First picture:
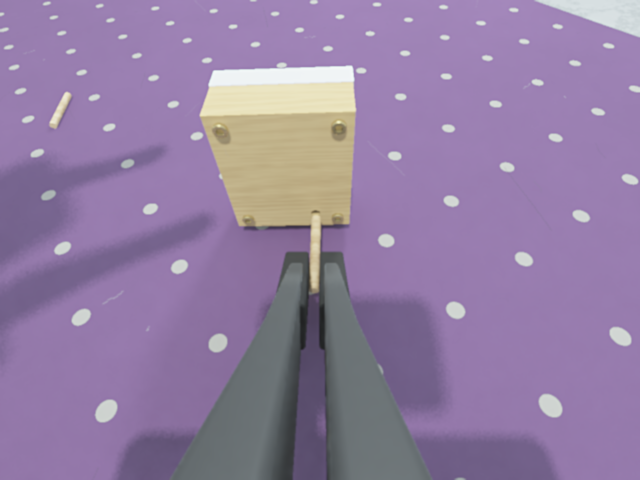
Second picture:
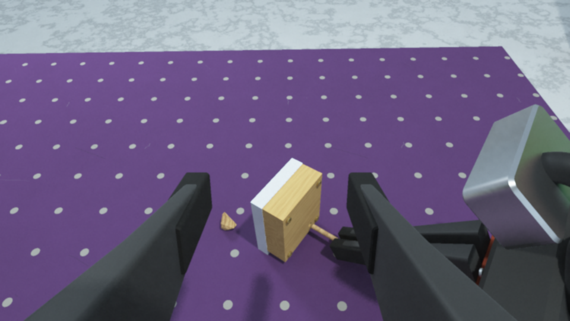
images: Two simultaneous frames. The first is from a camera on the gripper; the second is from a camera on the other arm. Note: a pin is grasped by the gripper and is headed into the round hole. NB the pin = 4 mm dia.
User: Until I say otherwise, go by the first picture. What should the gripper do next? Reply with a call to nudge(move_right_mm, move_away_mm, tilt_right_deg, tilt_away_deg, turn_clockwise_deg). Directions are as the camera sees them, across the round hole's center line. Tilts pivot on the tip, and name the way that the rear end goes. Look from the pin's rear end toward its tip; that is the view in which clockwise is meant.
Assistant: nudge(-0.3, -0.4, 1, 0, 0)
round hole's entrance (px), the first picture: [315, 213]
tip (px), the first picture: [316, 218]
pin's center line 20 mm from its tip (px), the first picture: [315, 255]
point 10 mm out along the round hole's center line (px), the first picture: [315, 230]
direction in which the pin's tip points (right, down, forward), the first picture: [0.02, -0.80, 0.60]
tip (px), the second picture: [312, 226]
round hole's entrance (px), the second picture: [310, 224]
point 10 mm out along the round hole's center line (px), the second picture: [320, 230]
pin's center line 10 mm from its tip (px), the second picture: [322, 232]
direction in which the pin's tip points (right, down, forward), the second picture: [-0.81, -0.41, 0.43]
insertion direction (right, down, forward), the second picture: [-0.82, -0.40, 0.41]
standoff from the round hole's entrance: 2.7 mm
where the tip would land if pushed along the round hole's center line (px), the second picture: [310, 224]
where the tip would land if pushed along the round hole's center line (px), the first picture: [316, 213]
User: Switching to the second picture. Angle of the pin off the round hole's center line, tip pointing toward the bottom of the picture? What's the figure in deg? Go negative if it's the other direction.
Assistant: -1
